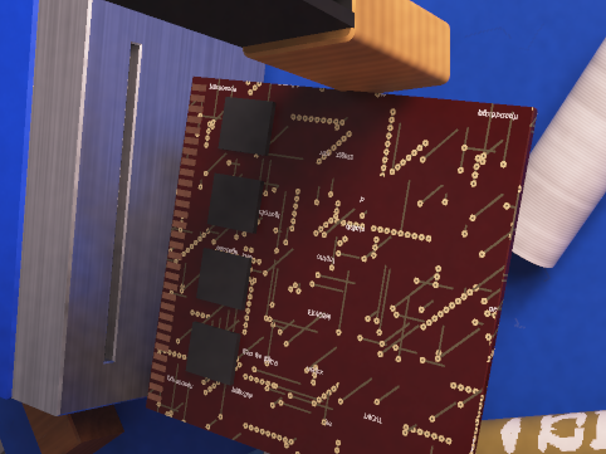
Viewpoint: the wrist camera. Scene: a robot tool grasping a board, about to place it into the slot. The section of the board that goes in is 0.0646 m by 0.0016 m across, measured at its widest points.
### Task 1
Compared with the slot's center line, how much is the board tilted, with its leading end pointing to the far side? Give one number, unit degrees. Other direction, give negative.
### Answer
0
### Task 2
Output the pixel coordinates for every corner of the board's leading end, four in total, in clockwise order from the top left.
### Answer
(191, 82), (197, 84), (151, 400), (145, 401)
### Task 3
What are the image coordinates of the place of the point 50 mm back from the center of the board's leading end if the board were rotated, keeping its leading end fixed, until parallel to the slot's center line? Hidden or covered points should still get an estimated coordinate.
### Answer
(388, 295)
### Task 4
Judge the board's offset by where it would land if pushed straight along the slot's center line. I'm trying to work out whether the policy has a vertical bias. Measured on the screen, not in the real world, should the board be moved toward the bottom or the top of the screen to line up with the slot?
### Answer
Top
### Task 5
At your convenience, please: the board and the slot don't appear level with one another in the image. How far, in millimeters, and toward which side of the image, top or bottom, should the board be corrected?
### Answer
Toward the top, 5.3 mm
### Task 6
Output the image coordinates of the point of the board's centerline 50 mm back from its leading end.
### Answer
(389, 295)
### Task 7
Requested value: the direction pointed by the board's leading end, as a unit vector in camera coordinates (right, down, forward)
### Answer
[-0.84, -0.19, 0.51]
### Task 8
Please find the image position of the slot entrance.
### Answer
(122, 207)
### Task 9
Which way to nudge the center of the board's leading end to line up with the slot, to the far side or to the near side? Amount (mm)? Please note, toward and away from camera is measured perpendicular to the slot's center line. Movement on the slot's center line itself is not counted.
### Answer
far side, 1.6 mm
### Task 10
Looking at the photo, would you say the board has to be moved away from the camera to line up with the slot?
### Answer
Yes
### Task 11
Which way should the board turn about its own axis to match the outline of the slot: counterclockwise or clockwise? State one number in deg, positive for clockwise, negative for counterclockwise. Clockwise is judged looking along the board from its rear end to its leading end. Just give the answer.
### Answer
-4
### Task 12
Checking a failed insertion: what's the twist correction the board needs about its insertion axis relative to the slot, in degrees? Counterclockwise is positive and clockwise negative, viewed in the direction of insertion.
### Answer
4°
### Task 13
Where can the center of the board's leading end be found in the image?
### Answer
(171, 245)
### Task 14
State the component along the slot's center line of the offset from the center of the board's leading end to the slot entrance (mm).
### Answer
17.0 mm
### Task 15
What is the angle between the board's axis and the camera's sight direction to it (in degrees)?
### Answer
46°
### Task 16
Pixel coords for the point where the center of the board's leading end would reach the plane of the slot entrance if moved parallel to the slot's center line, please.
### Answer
(111, 231)
